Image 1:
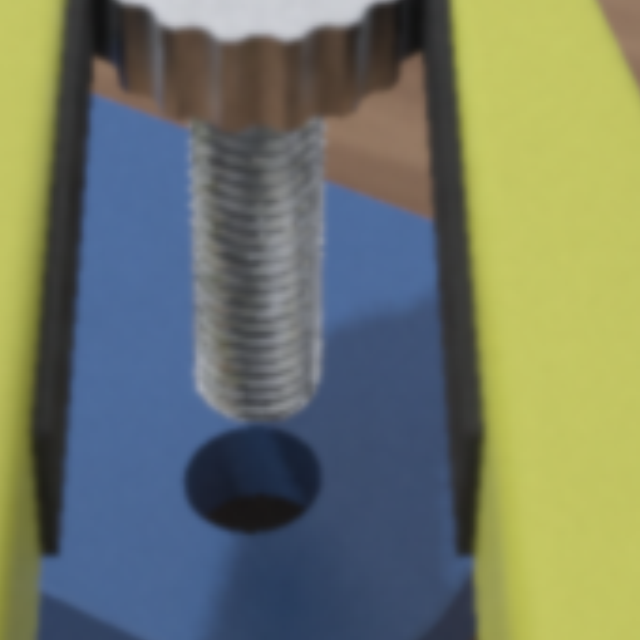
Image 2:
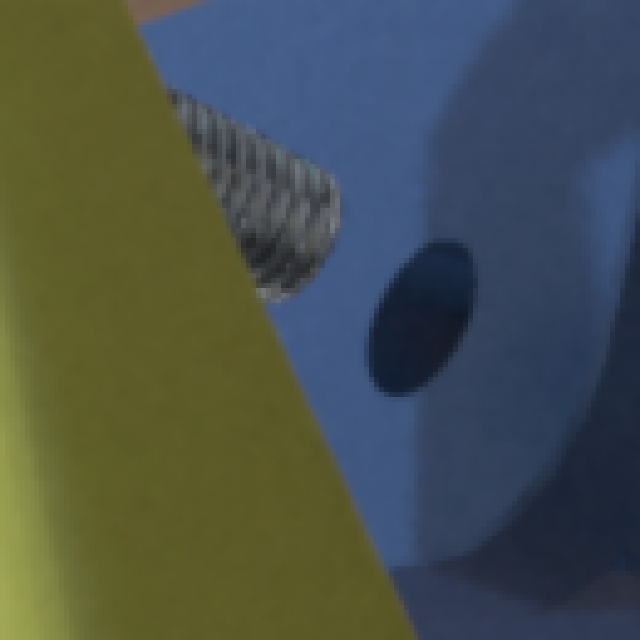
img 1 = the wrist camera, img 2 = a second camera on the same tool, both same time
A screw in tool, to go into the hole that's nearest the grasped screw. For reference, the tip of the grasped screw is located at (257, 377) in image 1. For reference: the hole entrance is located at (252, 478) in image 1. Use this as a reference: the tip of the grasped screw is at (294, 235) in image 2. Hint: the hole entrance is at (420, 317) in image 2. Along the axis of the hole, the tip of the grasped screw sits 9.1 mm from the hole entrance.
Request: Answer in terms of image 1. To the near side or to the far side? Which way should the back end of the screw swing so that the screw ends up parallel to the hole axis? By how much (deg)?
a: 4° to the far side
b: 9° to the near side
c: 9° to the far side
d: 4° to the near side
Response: a
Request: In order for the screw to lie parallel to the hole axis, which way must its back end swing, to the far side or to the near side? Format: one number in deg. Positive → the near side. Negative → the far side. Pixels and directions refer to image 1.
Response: -4
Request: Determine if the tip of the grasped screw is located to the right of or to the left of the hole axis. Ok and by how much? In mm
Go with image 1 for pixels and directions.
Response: 0.8 mm right
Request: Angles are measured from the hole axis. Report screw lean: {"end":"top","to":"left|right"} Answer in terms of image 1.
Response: {"end":"top","to":"right"}
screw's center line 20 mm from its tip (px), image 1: (257, 154)
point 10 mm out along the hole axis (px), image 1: (243, 370)
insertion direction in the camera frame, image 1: [0.05, 0.82, 0.57]
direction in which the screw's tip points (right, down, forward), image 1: [0.00, 0.78, 0.62]
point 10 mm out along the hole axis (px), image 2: (272, 241)
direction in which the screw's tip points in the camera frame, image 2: [0.82, 0.45, 0.36]
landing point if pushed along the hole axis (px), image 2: (430, 305)
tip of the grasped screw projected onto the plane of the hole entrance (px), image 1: (265, 475)
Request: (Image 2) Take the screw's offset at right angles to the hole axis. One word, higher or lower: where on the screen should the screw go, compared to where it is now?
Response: lower
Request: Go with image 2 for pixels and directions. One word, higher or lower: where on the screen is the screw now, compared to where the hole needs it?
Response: higher
